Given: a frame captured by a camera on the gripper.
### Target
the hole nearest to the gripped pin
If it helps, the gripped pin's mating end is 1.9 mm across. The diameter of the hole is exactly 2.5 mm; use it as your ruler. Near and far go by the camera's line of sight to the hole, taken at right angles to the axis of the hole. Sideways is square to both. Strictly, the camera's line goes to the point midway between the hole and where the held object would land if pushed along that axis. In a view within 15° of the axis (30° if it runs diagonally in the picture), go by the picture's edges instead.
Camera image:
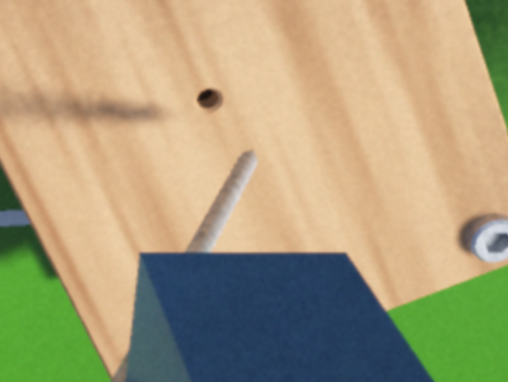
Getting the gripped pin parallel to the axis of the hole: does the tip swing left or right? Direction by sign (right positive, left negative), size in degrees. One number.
-20
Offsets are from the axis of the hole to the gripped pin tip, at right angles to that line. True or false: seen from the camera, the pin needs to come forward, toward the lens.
True
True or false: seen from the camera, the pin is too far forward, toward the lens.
False
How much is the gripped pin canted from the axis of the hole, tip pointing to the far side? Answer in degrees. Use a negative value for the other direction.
+23
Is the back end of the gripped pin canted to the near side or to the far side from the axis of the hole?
Near side
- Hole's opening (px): [208, 100]
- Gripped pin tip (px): [253, 150]
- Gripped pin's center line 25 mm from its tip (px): [199, 249]
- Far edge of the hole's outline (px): [213, 108]
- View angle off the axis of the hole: 32 deg
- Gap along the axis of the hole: 8.3 mm
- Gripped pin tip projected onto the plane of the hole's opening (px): [229, 113]
